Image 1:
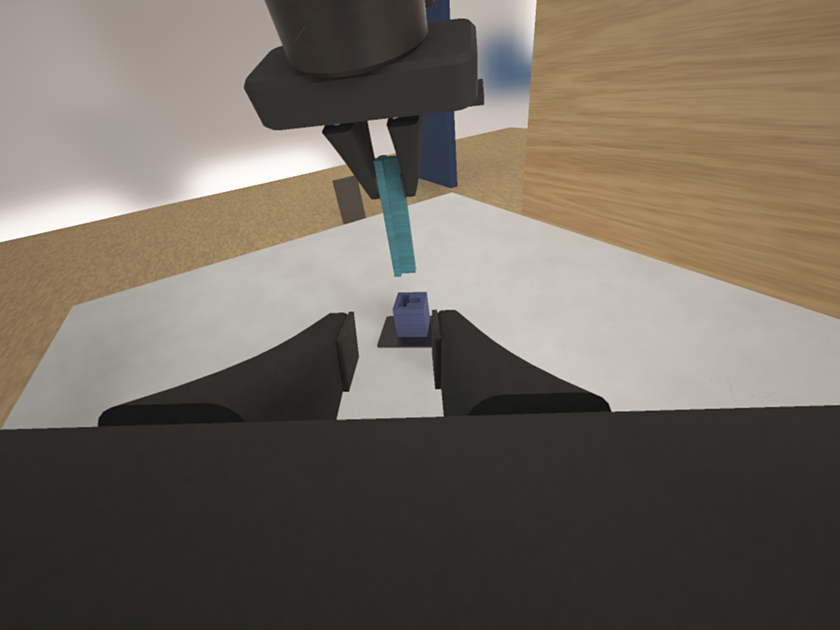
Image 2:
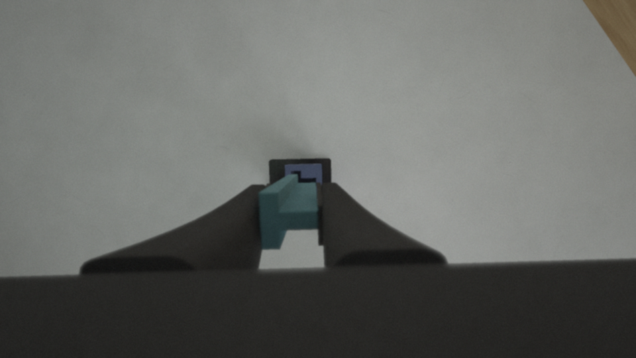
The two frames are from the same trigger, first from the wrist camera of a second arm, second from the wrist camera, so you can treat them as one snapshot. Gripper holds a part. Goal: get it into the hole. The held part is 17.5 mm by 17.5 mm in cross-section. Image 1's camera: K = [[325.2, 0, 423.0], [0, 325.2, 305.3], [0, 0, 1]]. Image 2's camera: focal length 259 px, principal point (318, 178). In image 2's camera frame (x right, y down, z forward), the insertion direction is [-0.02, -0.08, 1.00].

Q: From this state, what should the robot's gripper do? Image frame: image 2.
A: It's lined up and straight, so push it straight in.
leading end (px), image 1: (406, 271)
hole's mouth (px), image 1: (410, 300)
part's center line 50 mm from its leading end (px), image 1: (397, 216)
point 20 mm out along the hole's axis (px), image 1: (407, 282)
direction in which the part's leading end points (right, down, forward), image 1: [0.10, 0.81, 0.57]
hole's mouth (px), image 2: (303, 183)
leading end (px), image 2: (302, 187)
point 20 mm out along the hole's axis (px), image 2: (302, 185)
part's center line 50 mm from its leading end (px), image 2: (297, 198)
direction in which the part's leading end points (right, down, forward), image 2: [-0.02, -0.08, 1.00]
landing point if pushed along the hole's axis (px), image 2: (304, 183)
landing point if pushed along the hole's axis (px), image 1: (410, 300)

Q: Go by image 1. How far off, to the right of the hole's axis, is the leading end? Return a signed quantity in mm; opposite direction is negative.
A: 0
